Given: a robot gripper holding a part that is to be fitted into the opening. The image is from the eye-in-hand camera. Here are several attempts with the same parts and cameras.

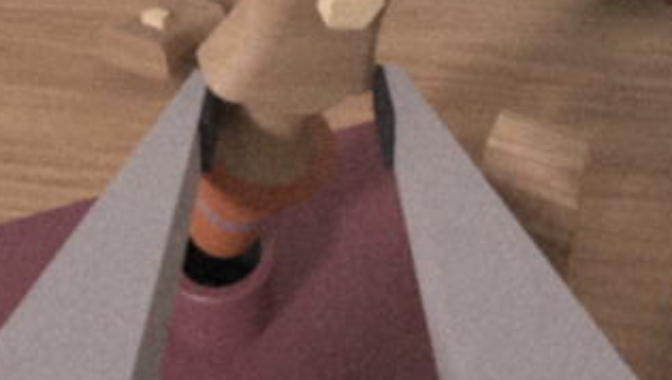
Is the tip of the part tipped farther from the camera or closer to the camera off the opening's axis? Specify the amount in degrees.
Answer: farther, 13.3°

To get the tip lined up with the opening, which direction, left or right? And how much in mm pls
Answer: left, 0.4 mm

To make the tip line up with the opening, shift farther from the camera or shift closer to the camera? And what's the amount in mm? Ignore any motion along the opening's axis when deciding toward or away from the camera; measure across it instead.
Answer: closer, 1.7 mm

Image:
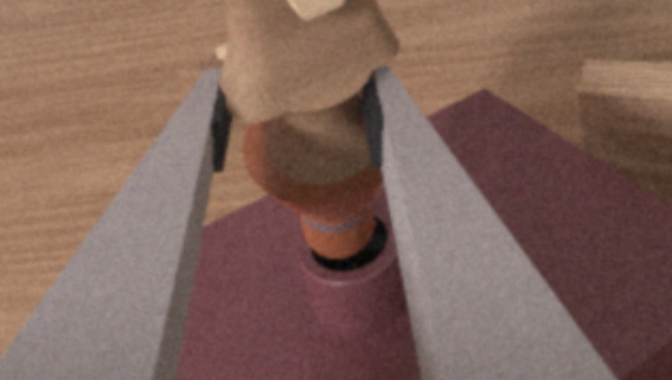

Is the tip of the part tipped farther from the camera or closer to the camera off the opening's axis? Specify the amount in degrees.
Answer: farther, 14.1°

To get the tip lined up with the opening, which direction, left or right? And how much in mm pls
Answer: right, 1.3 mm

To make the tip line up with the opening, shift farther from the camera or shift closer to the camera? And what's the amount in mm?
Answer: farther, 1.0 mm

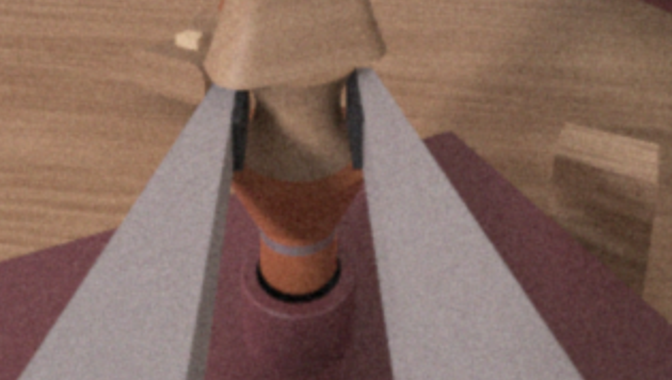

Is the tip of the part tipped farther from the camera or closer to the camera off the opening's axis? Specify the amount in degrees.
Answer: 0.0°

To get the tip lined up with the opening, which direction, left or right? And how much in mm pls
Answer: 0.0 mm

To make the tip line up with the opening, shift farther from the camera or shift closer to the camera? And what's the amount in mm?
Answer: 0.0 mm

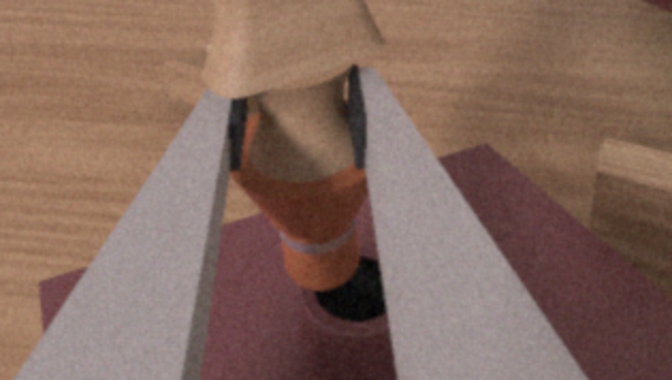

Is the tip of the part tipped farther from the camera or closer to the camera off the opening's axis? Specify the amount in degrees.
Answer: farther, 1.2°

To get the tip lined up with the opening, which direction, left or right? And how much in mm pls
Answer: right, 6.1 mm

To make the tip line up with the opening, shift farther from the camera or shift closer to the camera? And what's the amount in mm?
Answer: farther, 0.5 mm

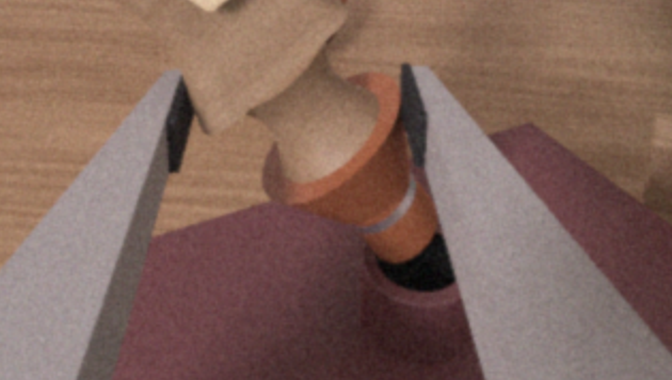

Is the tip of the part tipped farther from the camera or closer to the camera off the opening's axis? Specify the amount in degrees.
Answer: farther, 9.7°

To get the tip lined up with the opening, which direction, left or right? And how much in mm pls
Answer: right, 2.5 mm

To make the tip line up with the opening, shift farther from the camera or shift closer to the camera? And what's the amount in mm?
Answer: closer, 2.3 mm

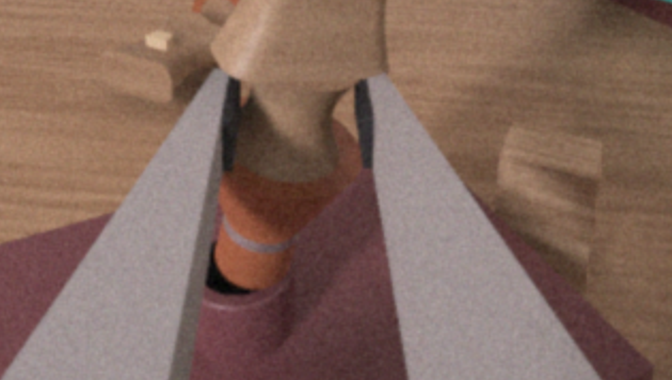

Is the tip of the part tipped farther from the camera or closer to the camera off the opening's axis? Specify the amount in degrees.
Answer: farther, 2.3°

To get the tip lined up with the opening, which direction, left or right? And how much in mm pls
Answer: left, 2.3 mm

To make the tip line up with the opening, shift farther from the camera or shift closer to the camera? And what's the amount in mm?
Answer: farther, 3.9 mm

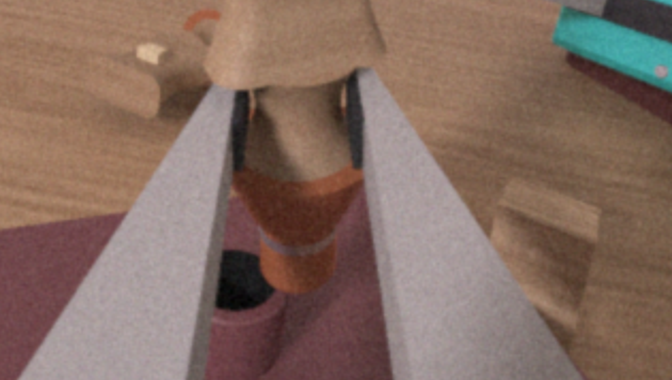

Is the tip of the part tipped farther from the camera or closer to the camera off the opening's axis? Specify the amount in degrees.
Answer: farther, 5.0°

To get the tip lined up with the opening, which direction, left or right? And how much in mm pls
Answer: left, 11.3 mm

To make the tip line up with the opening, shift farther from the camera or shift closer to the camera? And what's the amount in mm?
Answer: closer, 0.6 mm

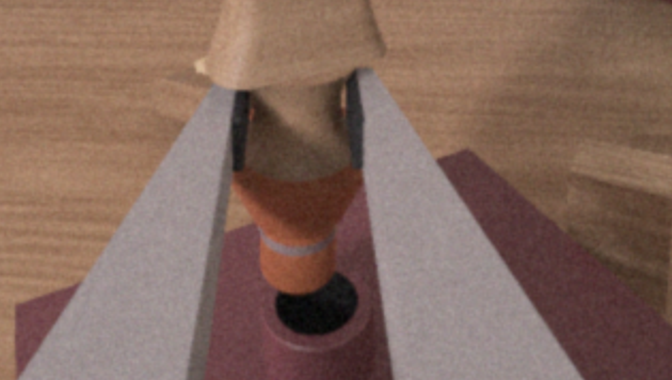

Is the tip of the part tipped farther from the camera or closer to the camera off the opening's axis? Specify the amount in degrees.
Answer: farther, 0.6°

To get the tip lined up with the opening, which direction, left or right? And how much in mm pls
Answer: right, 2.8 mm

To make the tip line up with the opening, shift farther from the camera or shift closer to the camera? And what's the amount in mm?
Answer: farther, 0.6 mm
